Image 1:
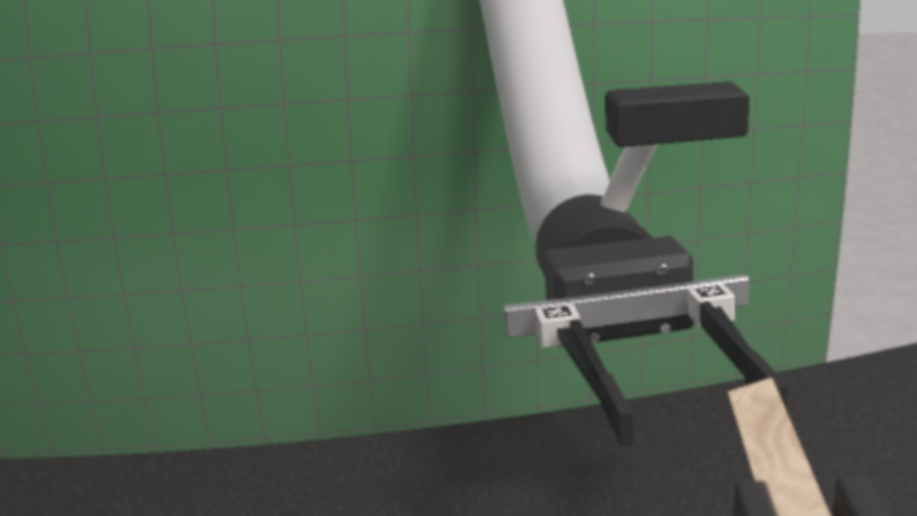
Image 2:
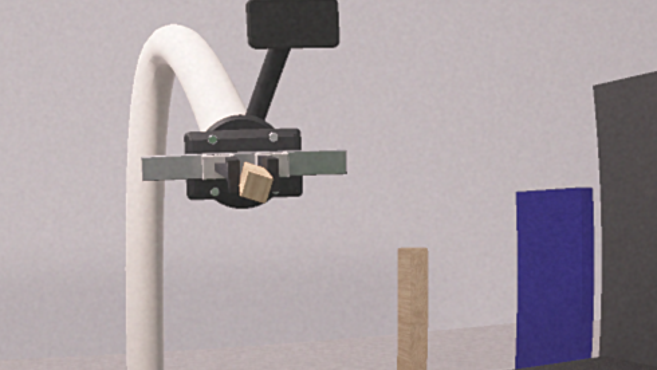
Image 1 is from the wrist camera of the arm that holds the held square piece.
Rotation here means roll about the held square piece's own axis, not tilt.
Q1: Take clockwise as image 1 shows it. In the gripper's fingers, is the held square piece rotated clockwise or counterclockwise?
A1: counterclockwise

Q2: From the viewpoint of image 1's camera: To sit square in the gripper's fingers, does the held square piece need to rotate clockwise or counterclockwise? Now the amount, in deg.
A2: 19° clockwise
